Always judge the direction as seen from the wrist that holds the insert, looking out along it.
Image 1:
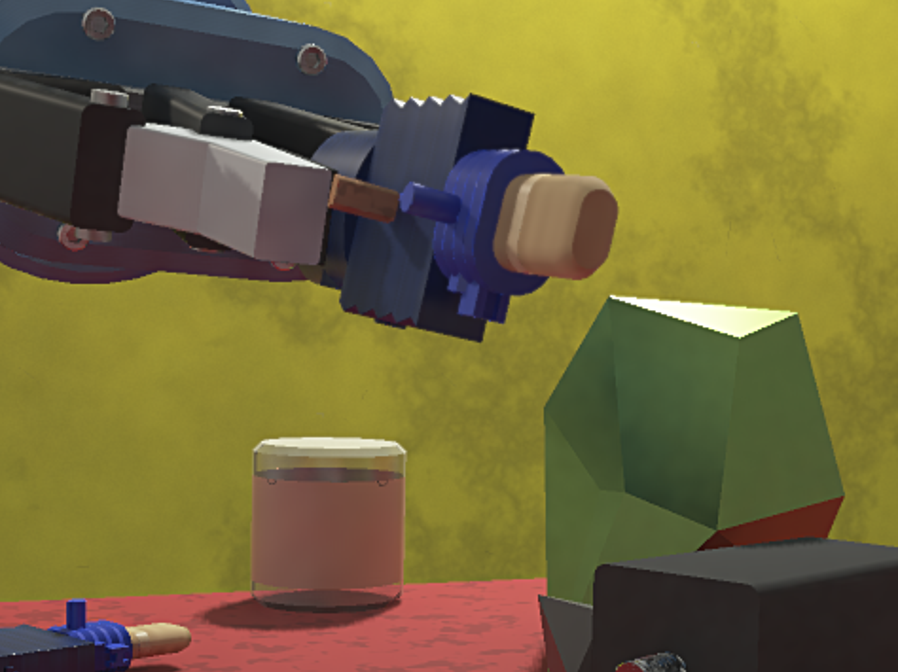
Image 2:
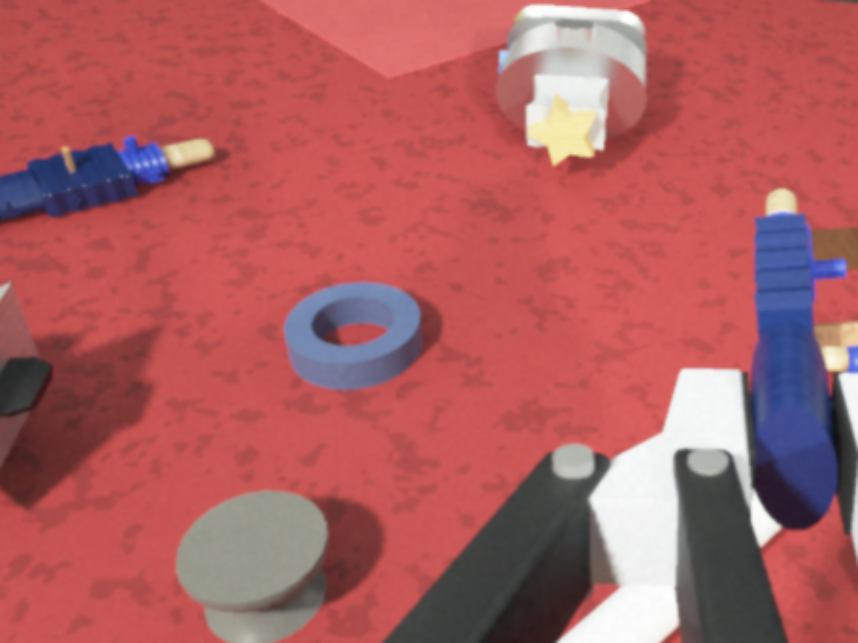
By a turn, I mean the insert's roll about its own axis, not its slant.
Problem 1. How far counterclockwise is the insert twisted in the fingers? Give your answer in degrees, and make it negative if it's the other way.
8
